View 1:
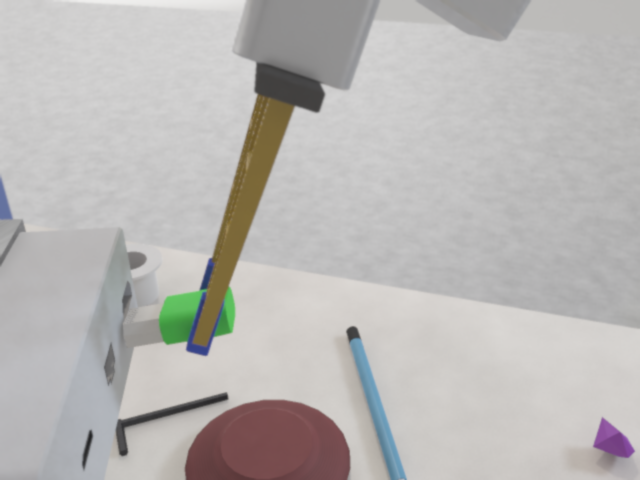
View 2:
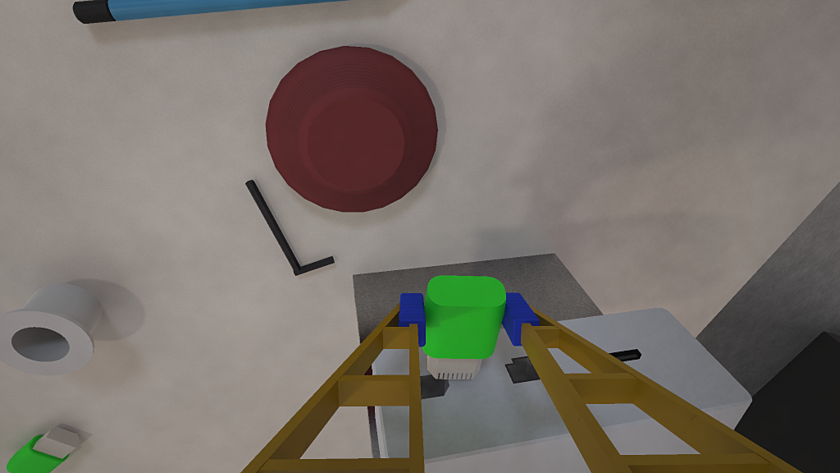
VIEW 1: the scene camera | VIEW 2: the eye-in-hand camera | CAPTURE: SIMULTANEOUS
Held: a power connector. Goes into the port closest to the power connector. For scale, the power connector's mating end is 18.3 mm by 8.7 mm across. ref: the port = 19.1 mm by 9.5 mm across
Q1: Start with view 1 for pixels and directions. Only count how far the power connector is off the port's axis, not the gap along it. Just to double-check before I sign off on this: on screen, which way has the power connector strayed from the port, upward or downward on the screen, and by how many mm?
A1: Downward, 10.6 mm

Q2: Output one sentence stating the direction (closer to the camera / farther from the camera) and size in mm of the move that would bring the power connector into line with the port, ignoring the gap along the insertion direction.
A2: Move it 7.3 mm farther from the camera.

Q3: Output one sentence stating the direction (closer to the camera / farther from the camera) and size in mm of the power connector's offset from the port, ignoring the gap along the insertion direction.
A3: The power connector is 7.3 mm closer to the camera.

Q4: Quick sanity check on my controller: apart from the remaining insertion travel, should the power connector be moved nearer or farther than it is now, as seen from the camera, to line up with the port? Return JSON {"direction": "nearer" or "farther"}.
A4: {"direction": "farther"}

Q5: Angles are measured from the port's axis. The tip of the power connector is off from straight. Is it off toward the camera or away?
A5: away

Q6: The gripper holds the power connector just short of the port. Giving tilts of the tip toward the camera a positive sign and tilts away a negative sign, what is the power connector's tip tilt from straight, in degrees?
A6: -5°

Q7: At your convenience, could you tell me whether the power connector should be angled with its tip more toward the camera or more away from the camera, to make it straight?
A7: Toward

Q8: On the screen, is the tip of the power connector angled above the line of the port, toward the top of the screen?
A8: No
